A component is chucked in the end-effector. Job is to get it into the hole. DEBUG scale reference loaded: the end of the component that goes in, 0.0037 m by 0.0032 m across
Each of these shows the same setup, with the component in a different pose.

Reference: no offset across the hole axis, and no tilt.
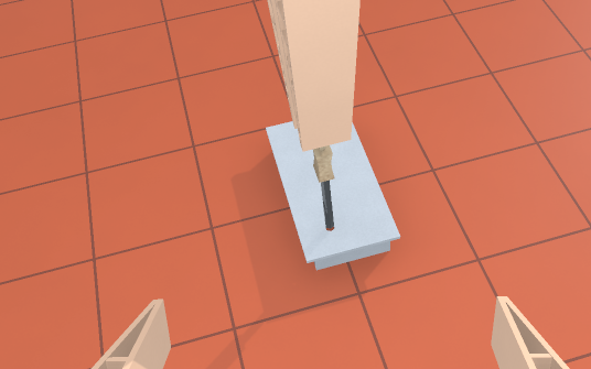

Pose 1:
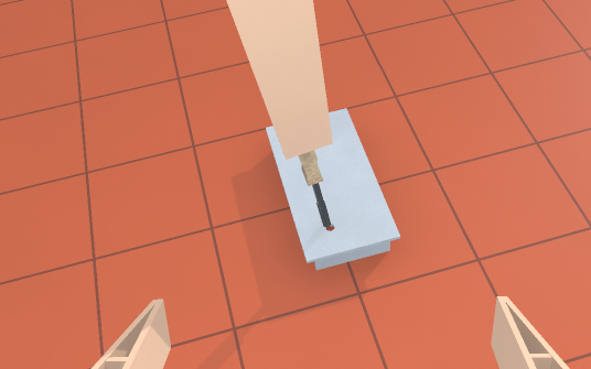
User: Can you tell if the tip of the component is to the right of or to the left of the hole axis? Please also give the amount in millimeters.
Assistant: 1.1 mm left
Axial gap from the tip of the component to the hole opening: 0.3 mm
